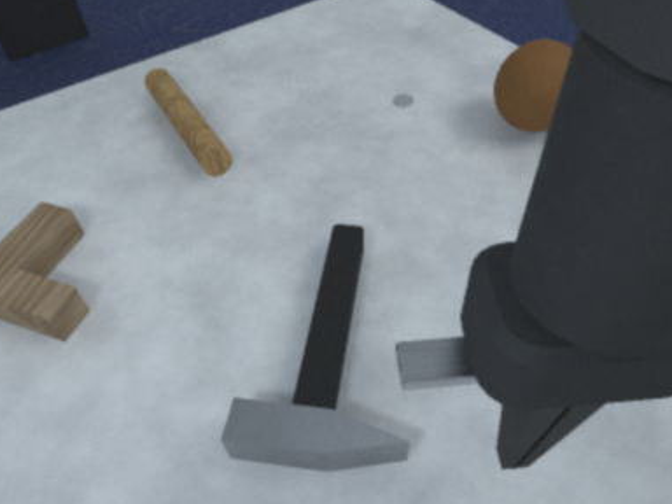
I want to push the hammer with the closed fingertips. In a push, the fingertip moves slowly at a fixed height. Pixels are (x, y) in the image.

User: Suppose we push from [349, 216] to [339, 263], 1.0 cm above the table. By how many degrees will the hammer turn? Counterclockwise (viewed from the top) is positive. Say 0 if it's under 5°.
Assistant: 0
